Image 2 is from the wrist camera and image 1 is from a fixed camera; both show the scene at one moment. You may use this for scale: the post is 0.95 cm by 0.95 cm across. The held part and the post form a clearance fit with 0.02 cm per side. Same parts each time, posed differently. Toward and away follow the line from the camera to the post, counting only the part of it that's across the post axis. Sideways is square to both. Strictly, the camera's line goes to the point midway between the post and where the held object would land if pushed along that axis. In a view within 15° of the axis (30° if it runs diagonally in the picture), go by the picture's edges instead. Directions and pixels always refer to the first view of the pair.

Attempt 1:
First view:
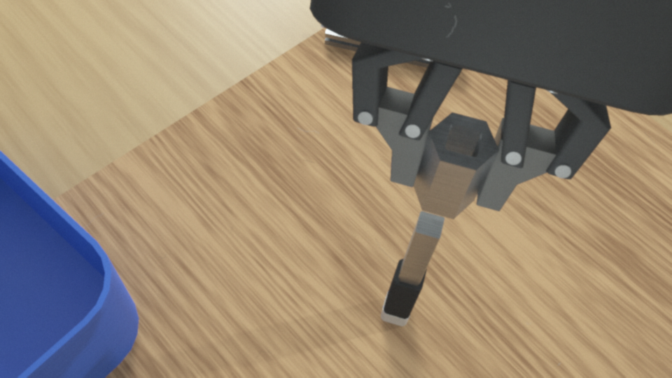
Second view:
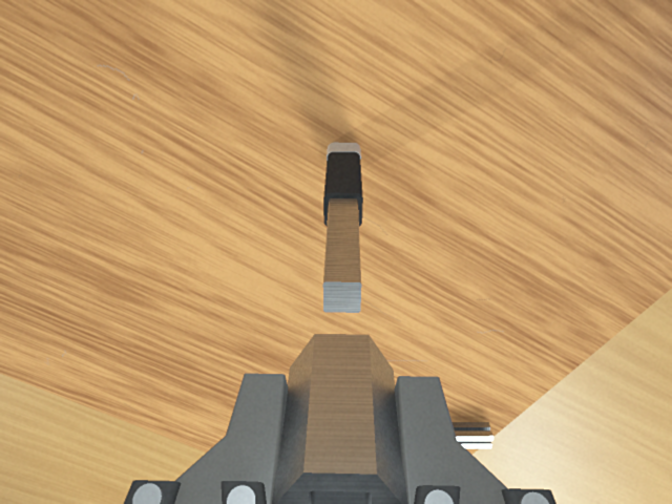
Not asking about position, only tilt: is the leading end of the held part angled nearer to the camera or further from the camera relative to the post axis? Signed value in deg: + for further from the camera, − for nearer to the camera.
0.0

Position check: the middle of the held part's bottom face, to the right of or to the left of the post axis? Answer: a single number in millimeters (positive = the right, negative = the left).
0.0

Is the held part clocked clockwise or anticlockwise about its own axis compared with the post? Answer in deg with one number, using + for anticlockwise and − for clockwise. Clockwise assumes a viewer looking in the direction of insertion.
0.0
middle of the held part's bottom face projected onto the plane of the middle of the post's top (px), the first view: (430, 224)
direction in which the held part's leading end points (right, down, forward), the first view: [-0.06, 0.50, 0.86]

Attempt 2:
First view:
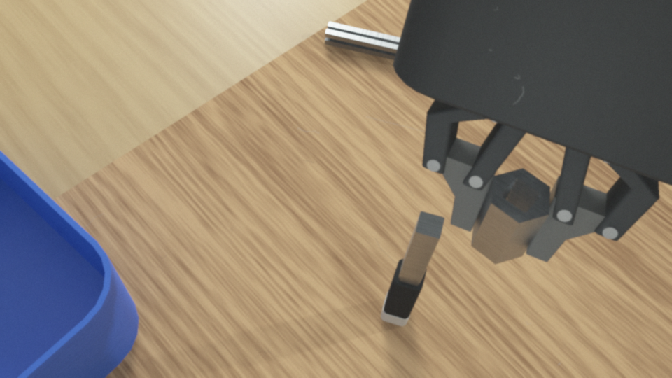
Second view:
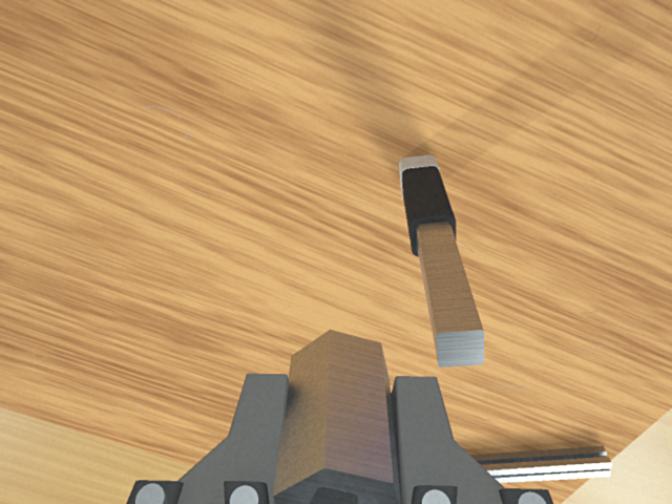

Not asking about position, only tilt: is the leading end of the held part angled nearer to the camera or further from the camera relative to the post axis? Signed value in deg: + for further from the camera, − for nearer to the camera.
-0.5

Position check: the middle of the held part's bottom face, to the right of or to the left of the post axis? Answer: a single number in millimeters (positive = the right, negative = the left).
+24.2

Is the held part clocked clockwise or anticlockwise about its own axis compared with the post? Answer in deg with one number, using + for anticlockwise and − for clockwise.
-25.7
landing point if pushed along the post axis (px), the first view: (496, 241)
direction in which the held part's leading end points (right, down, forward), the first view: [-0.04, 0.52, 0.85]

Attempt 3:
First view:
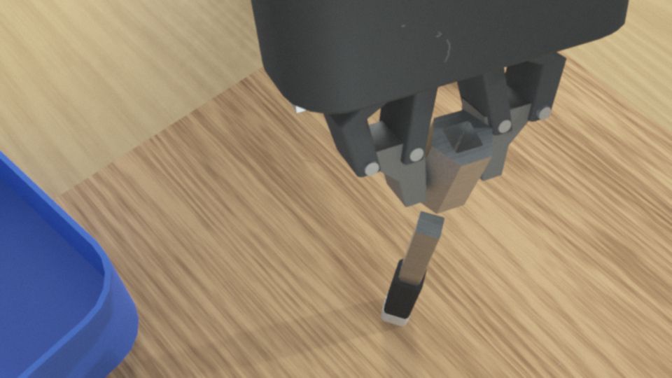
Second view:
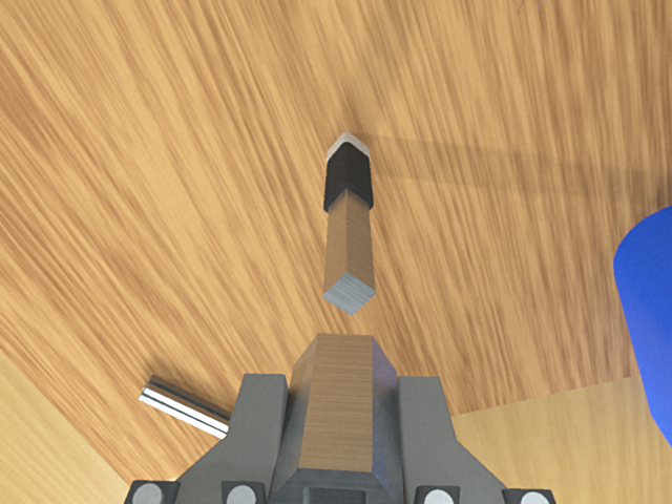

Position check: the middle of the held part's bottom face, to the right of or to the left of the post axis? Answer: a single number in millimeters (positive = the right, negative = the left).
-2.2
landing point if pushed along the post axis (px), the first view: (427, 214)
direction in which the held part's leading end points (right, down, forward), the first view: [-0.11, 0.50, 0.86]
